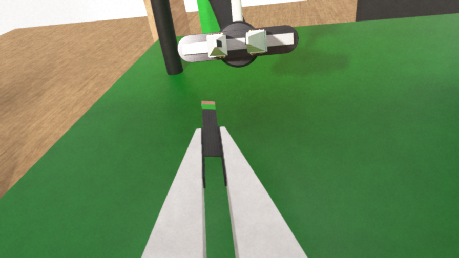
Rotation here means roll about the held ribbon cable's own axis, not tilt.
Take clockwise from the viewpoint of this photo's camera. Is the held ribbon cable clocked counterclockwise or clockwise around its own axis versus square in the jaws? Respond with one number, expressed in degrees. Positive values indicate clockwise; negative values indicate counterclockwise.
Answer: 8
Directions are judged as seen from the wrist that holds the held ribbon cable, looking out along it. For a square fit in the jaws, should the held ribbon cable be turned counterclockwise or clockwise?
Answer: counterclockwise
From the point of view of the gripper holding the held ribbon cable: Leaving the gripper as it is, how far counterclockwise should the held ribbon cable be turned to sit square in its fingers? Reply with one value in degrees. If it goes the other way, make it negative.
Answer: 8
